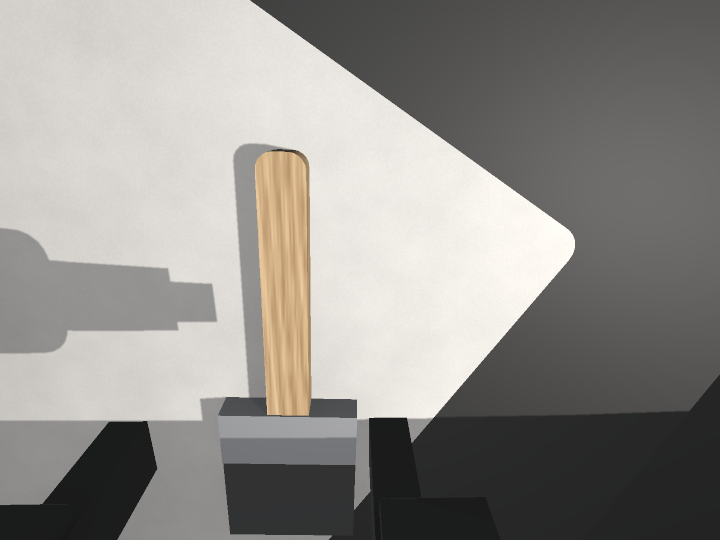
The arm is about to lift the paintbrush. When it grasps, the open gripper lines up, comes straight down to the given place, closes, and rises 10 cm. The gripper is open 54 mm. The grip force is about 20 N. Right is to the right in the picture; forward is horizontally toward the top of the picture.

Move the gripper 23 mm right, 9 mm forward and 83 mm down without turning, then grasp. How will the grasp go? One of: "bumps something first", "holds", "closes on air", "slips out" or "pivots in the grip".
bumps something first

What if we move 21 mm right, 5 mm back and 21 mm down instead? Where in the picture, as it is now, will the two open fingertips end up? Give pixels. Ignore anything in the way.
[257, 404] and [434, 401]

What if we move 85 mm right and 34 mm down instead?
[458, 364] and [619, 361]
